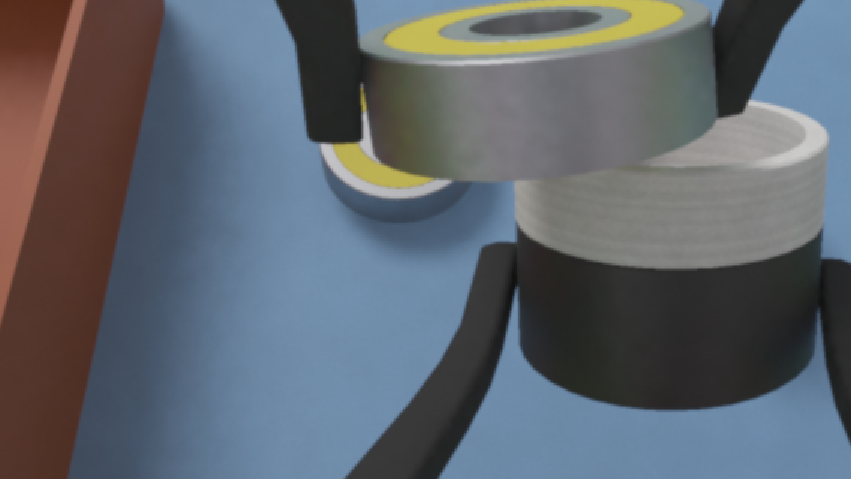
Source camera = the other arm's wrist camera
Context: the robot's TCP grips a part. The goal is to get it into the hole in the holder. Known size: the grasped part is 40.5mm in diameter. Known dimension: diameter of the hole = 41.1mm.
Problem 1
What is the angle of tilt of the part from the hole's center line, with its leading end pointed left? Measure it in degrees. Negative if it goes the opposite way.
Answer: -4.9
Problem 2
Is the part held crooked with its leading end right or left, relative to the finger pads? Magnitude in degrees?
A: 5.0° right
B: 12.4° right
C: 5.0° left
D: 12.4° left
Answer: A
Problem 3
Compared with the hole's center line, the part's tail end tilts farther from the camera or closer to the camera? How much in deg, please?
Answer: 1.2° closer
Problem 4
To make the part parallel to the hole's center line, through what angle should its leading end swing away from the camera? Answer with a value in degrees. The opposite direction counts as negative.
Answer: -1.2
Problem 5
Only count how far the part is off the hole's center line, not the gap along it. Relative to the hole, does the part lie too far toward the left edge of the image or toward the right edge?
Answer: It lies too far toward the left edge.
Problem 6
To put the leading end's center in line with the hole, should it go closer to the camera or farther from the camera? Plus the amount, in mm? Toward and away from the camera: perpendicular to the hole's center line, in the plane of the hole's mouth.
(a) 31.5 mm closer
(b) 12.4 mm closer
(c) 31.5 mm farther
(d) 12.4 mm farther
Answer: c
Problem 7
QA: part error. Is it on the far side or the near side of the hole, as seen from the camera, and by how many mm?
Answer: Near side, 31.5 mm
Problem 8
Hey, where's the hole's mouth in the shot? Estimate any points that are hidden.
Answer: (670, 127)
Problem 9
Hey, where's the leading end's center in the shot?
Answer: (547, 124)
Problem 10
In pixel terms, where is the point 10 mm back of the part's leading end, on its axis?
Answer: (538, 41)
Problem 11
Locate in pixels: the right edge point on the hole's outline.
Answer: (804, 127)
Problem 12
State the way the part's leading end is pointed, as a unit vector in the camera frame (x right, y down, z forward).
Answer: [0.07, 0.95, 0.30]
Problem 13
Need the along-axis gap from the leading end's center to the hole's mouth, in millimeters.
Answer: 8.5
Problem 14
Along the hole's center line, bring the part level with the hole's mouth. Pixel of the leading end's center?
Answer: (548, 192)
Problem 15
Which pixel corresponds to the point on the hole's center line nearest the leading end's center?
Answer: (671, 72)
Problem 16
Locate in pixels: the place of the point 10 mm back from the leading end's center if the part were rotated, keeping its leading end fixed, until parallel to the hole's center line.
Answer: (545, 41)
